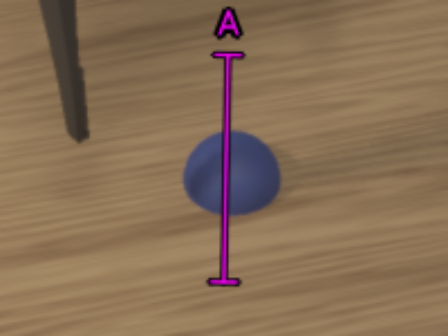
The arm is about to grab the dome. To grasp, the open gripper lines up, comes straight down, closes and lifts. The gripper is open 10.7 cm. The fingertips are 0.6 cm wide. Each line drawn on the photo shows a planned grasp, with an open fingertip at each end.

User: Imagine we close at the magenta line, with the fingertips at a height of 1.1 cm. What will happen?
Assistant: It slips out of the fingers as they lift.
